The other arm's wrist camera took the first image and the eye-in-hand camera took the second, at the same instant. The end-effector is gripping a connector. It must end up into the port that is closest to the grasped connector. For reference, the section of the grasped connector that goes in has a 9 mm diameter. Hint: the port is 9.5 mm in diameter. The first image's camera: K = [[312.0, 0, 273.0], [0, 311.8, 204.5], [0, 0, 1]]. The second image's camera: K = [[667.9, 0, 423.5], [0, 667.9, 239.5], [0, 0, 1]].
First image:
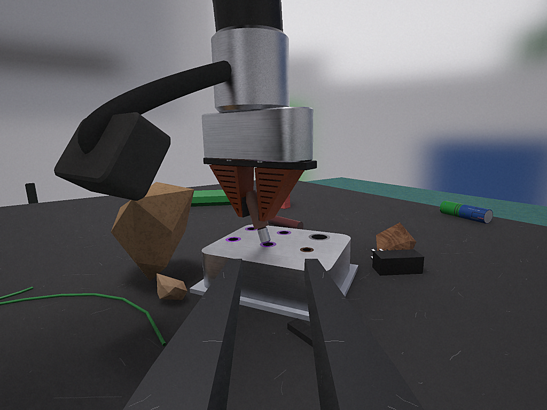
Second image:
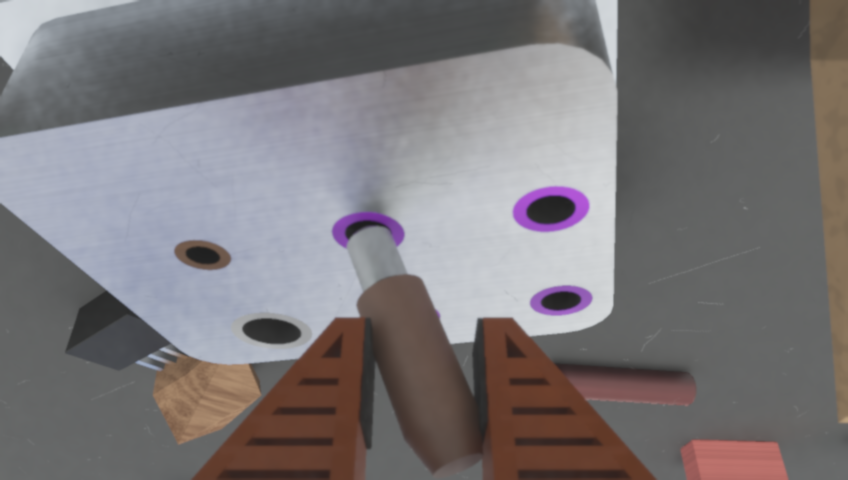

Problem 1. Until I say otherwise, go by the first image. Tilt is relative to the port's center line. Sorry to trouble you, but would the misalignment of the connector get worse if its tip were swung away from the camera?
No
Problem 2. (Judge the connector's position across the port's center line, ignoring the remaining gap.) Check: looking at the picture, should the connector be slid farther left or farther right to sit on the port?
Farther right
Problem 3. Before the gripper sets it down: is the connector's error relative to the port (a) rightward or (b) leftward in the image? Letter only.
b
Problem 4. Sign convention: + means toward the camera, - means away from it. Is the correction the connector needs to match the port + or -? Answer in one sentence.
The correction is -.
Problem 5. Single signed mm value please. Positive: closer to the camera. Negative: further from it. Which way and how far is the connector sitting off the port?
1.9
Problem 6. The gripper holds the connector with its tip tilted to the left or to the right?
The tip is tilted to the right.
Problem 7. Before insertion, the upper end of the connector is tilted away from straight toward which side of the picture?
Left
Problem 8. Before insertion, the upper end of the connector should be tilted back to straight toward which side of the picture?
Right
